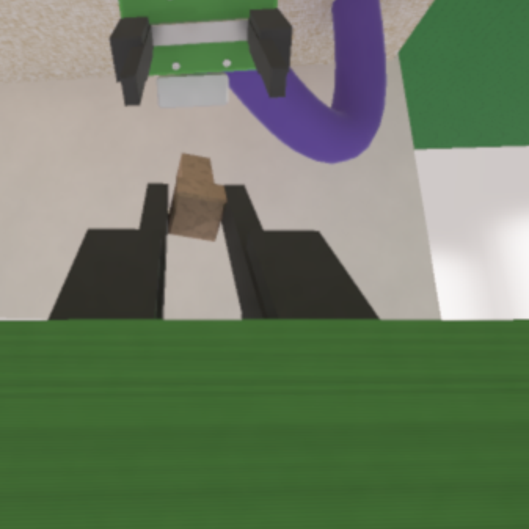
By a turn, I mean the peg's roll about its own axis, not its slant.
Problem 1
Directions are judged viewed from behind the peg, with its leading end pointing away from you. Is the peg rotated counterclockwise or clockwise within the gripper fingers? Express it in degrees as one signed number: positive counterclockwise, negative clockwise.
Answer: -11
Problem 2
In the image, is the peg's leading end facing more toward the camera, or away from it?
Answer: Away
